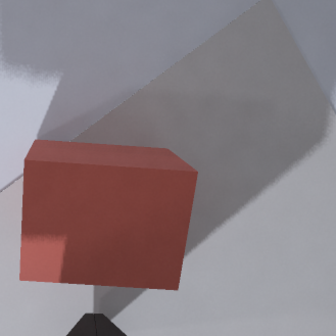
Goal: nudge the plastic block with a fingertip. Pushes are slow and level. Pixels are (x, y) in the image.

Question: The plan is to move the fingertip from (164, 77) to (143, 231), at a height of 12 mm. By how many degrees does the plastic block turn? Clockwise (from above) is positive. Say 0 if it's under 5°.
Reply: 44
